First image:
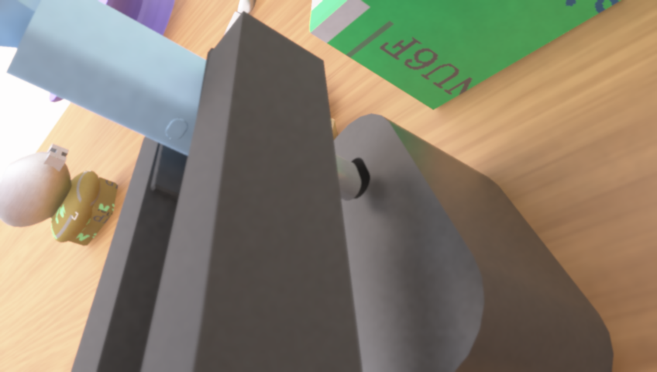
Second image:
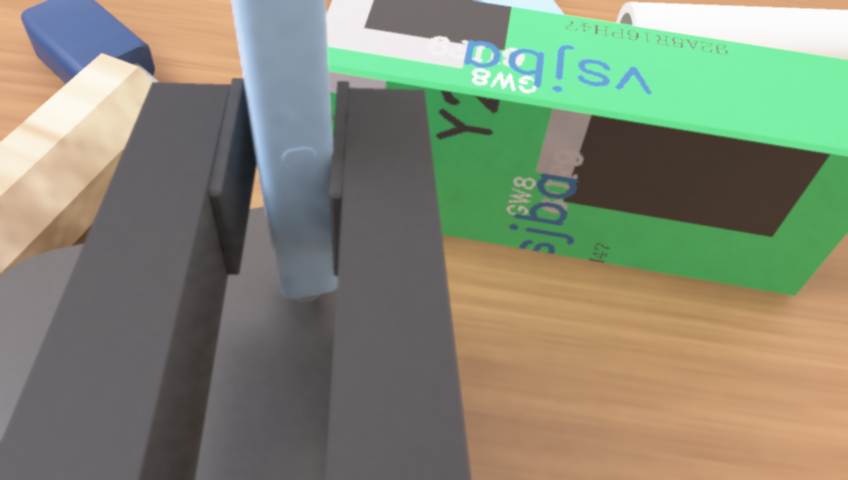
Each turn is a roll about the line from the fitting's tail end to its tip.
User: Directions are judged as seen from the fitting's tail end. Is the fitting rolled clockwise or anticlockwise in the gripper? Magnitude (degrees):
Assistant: Anticlockwise, 14.3°
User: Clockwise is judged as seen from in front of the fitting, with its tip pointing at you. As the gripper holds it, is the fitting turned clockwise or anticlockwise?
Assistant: Clockwise
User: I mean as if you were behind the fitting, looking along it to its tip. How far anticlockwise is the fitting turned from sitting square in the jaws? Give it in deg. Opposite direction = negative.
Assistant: 14.3
